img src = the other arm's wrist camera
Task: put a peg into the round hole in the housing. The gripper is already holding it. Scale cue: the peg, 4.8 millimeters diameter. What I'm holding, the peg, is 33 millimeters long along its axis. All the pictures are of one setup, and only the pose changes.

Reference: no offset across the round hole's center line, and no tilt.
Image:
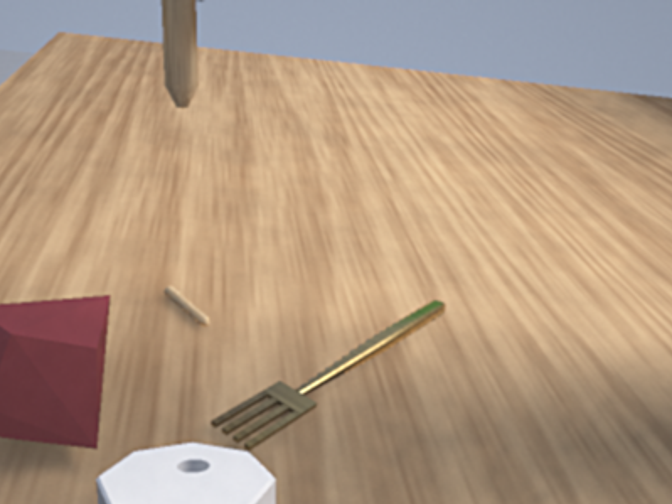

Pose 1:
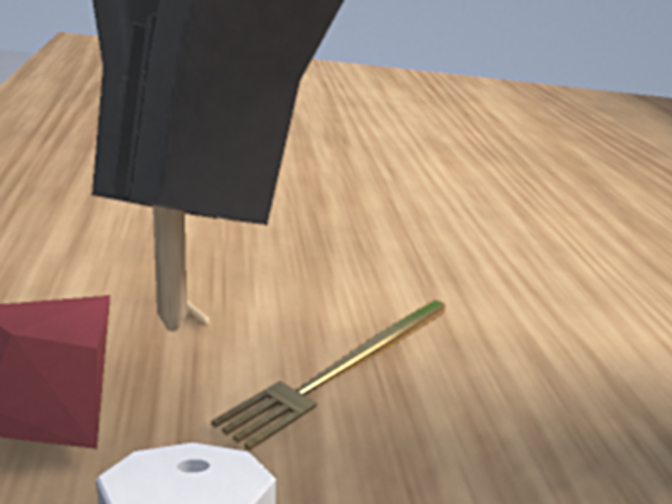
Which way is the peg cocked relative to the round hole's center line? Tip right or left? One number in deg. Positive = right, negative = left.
-1

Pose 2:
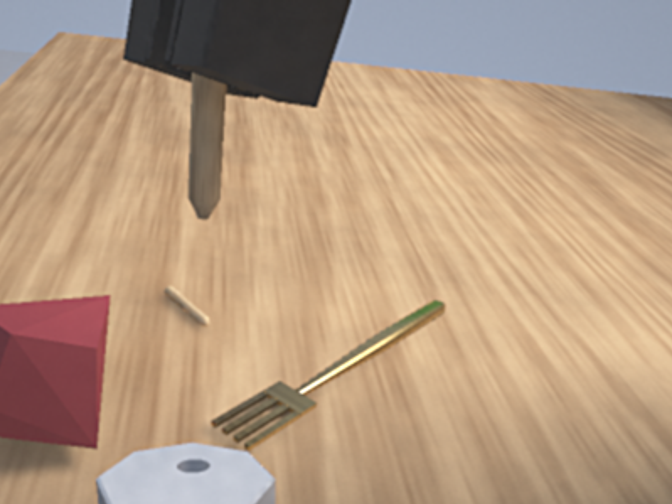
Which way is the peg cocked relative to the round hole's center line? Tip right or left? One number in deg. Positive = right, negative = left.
-4

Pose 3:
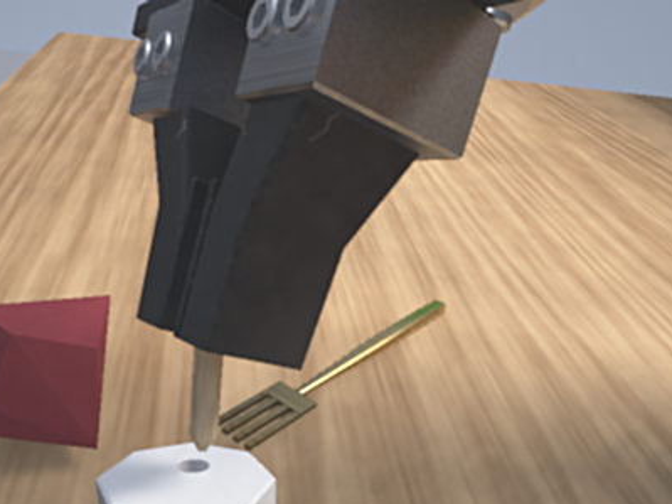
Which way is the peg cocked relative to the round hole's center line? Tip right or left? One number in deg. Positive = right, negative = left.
-5

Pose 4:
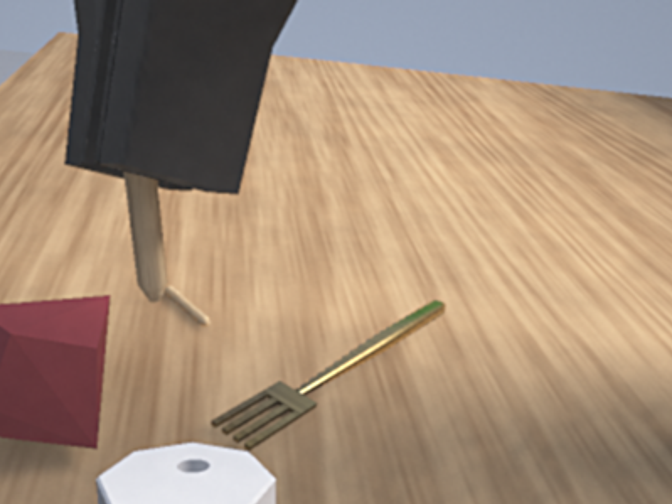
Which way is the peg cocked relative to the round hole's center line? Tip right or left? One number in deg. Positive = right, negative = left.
4
